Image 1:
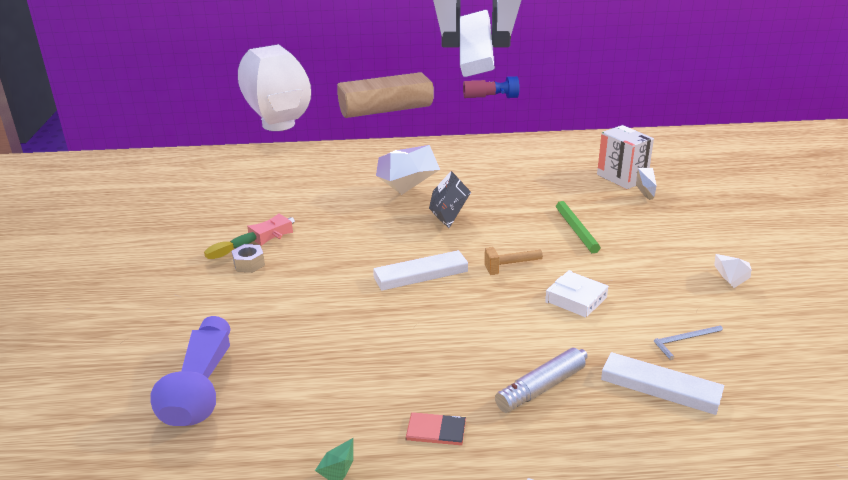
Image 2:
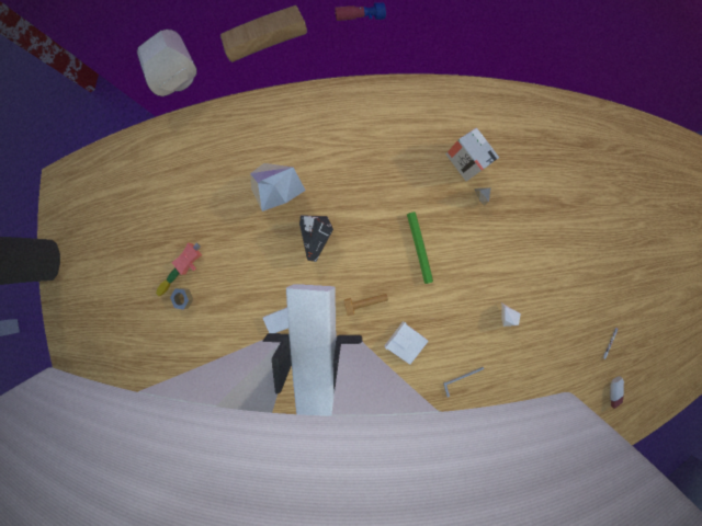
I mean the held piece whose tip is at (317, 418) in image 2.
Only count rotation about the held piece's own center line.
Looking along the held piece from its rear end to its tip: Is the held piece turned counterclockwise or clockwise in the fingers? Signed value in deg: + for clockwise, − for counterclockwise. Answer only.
15
